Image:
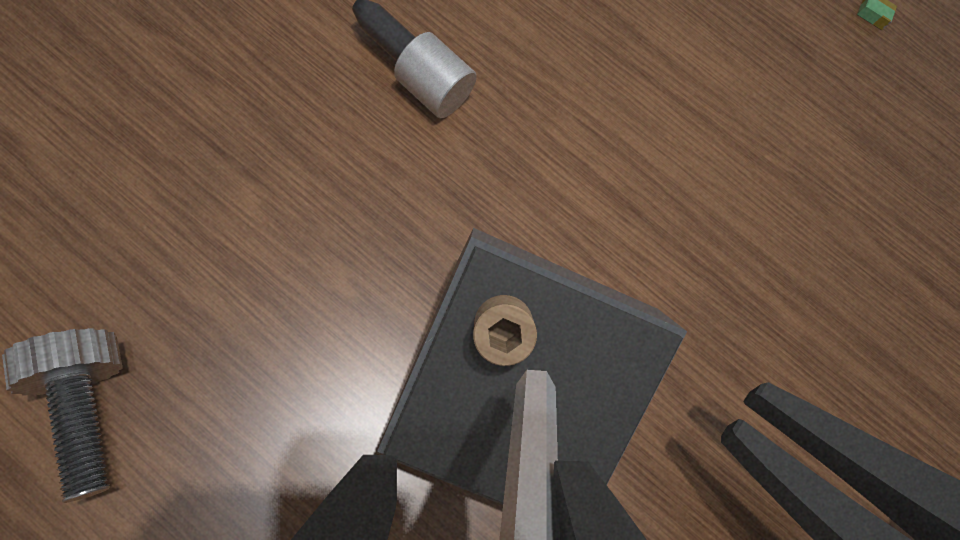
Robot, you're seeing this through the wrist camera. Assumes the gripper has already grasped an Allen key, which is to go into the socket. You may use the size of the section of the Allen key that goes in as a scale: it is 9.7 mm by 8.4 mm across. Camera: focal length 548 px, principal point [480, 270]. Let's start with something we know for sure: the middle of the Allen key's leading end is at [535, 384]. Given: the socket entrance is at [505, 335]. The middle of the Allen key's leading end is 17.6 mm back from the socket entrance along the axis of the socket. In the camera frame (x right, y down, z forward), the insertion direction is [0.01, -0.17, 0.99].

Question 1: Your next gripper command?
Swing the Allen key's tail end 7.5° right and 6.0° to the near side, pivoting on its tip. Turn it 22.0° clockwise, as seen from its tail end. Shift the Allen key 5.5 mm left and 8.5 mm to the near side. Then guide it straight in.
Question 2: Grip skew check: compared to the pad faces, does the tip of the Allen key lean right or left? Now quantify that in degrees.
right, 6.0°
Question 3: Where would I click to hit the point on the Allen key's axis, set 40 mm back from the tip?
[531, 493]
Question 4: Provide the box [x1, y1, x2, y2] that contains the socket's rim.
[488, 318, 522, 352]
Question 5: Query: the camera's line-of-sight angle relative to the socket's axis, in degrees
16.8°
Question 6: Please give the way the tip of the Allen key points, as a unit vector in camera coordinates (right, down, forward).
[0.12, -0.29, 0.95]
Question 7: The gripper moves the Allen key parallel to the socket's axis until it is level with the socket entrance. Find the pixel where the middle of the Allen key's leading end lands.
[530, 361]
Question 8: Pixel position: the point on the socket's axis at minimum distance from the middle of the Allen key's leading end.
[507, 356]
